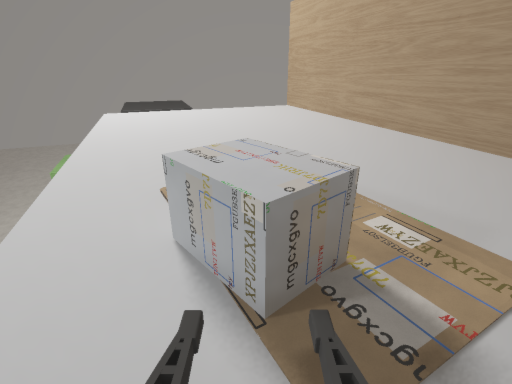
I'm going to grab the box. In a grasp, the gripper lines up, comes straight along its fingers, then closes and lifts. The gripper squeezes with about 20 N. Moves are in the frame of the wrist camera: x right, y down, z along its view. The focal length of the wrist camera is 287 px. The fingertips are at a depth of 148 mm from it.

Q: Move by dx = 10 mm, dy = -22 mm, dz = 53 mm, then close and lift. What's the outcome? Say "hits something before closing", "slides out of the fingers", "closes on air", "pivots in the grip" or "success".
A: slides out of the fingers

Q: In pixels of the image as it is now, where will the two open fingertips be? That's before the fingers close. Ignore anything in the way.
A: (231, 251) and (309, 251)

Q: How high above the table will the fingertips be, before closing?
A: 45 mm
